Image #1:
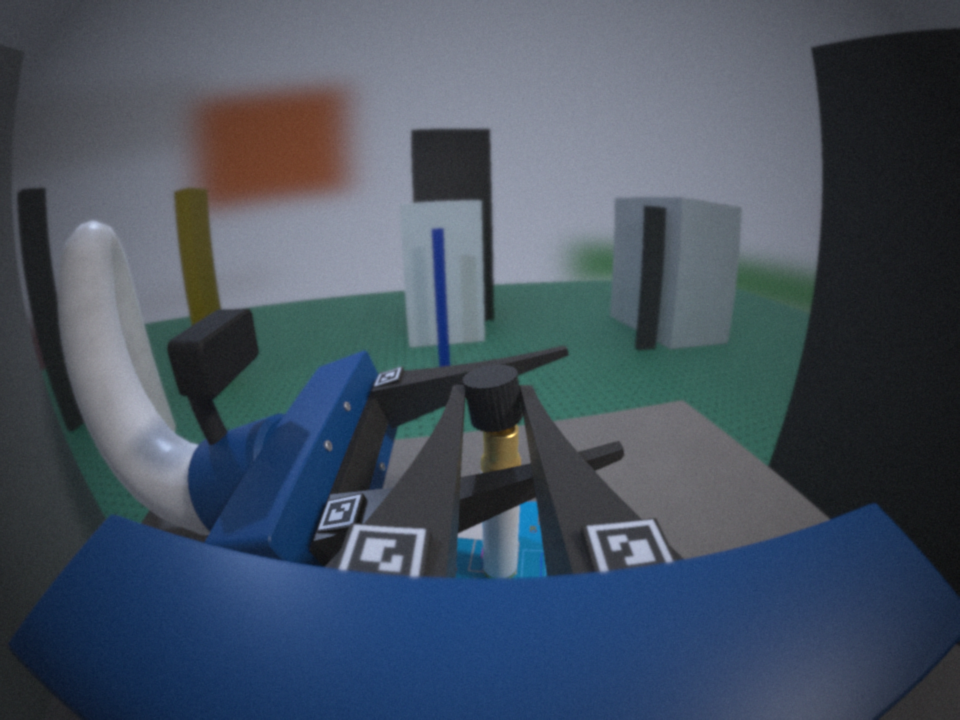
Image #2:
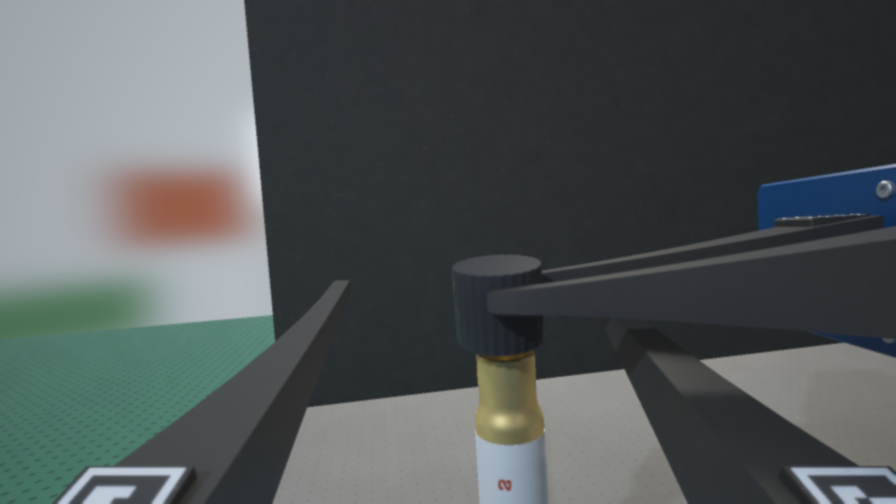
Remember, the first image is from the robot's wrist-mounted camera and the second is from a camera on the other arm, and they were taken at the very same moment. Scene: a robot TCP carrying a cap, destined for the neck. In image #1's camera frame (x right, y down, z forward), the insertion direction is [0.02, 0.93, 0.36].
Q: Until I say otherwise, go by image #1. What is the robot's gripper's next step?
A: Tilt the cap's tail end 7.6° right, pivoting on its leading end. Shift the cap 1.8 mm right and 1.1 mm to the near side. Then guide it straight on.
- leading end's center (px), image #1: [496, 418]
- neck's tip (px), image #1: [500, 428]
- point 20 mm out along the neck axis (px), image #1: [500, 387]
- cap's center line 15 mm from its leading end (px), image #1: [491, 387]
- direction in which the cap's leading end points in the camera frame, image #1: [0.16, 0.92, 0.35]
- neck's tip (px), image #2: [505, 352]
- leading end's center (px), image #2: [500, 338]
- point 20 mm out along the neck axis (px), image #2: [500, 280]
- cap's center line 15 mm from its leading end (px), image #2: [497, 284]
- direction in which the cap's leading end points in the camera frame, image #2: [0.07, 0.98, 0.20]
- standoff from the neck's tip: 4.5 mm
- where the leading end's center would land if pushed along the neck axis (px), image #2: [501, 354]
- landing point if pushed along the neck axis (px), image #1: [496, 426]
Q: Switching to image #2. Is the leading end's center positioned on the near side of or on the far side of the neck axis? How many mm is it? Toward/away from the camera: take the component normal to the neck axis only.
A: 1.8 mm to the near side
